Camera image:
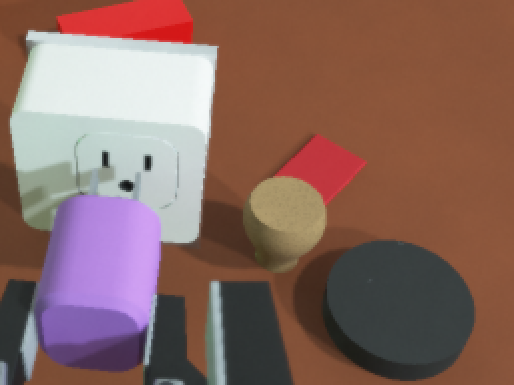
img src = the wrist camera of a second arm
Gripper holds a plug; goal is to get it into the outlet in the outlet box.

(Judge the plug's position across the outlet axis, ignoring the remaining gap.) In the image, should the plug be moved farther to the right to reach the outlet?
Yes

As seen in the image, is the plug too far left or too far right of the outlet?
Too far left

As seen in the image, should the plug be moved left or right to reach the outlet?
Right
